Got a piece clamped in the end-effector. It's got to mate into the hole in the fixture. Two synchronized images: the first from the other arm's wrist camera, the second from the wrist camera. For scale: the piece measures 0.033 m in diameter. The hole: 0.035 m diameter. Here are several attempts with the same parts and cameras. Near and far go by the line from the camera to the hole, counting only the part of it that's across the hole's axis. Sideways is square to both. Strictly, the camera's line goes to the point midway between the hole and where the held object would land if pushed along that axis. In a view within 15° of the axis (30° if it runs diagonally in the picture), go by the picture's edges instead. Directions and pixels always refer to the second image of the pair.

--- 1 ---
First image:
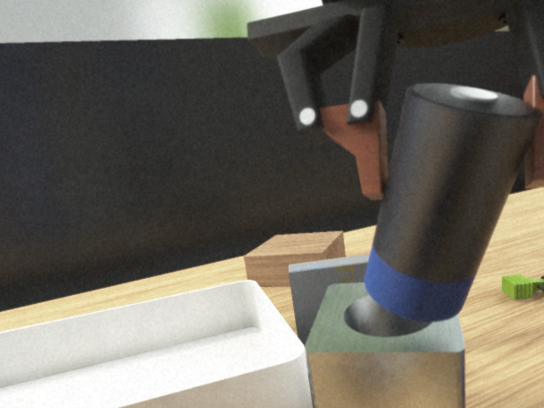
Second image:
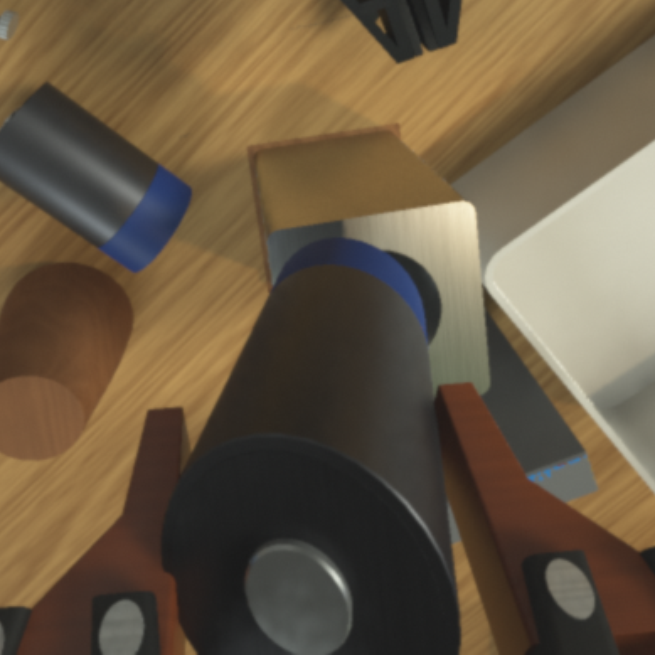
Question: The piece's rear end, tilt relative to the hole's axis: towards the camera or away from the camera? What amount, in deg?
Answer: towards, 14°

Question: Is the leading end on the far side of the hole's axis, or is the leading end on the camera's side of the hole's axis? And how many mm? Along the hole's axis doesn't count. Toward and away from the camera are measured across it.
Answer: camera's side, 15.4 mm

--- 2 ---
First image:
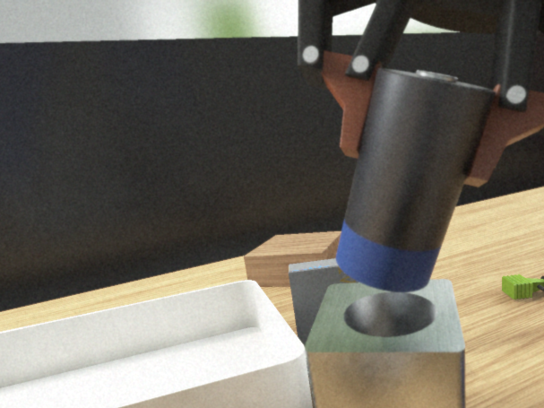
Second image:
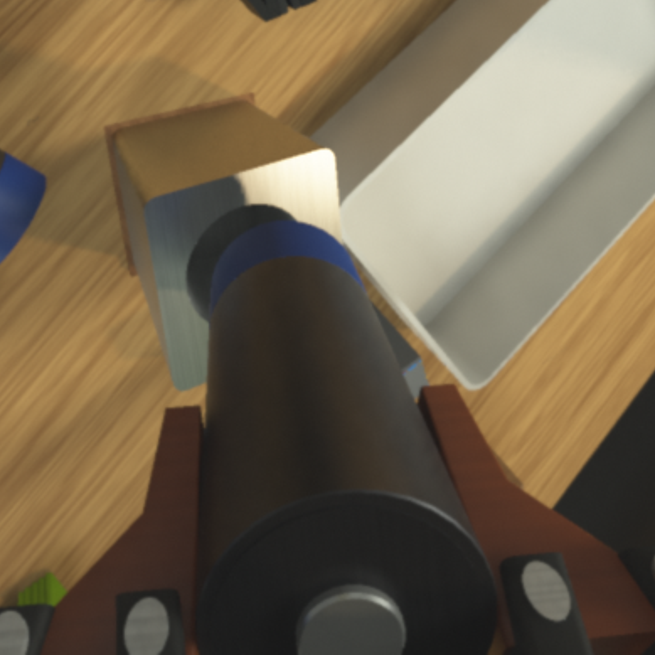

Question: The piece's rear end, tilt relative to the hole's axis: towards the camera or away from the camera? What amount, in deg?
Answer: towards, 11°

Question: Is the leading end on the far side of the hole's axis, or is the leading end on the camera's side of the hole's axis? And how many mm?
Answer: camera's side, 5.8 mm

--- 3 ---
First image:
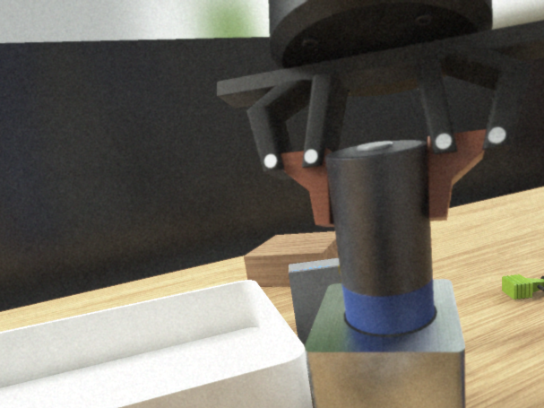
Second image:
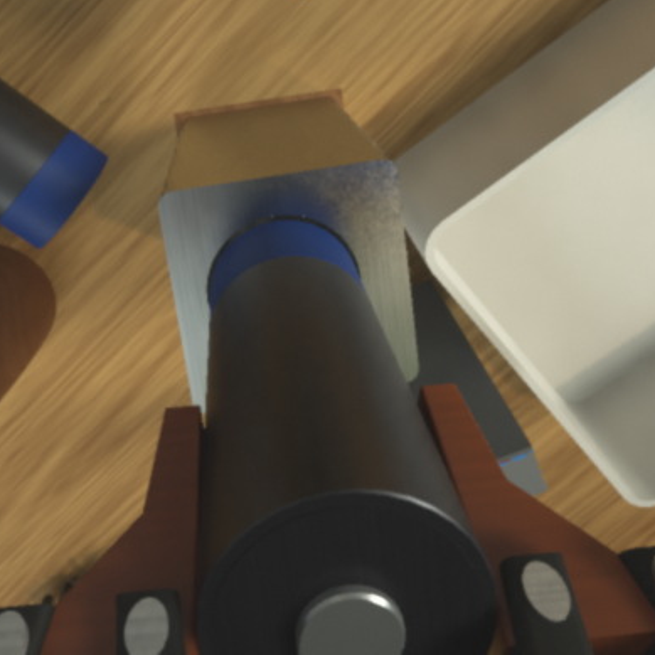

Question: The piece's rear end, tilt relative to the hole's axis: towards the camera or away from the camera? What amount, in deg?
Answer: 0°

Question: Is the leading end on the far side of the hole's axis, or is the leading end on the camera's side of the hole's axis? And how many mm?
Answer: 0.0 mm

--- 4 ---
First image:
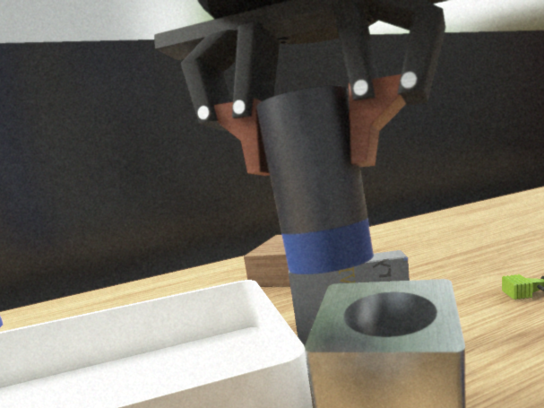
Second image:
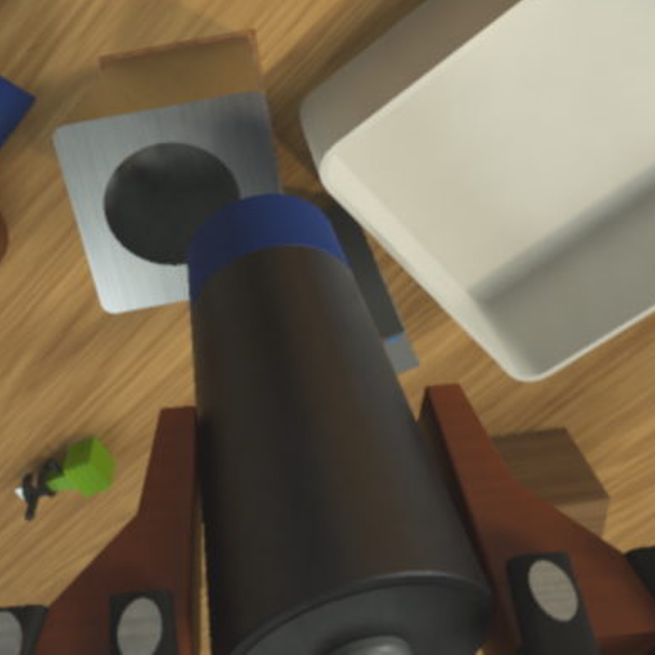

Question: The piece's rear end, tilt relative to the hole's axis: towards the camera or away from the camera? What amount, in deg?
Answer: away, 8°

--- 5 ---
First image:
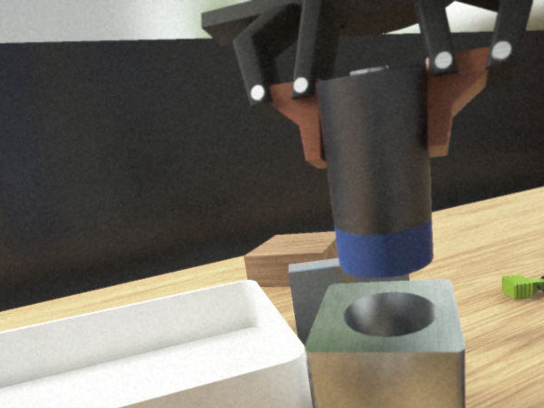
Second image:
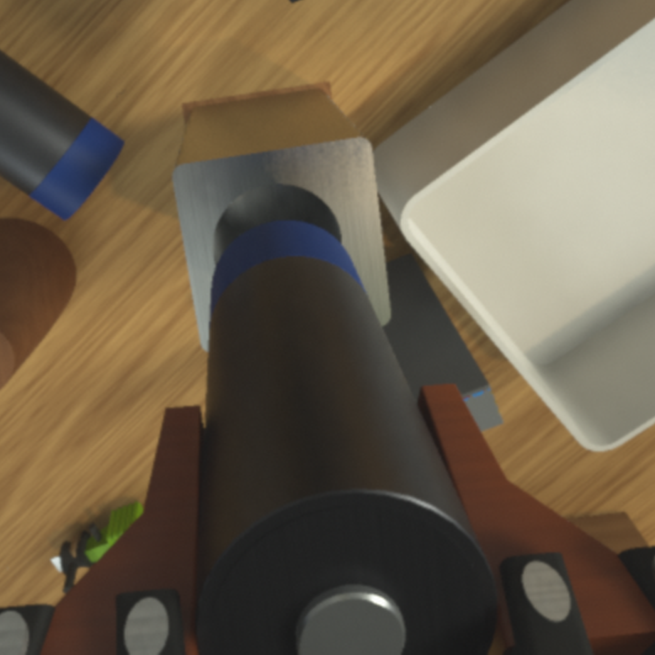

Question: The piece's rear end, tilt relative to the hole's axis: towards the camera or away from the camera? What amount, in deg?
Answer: 0°

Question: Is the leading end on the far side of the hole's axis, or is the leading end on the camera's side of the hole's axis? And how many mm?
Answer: camera's side, 2.2 mm
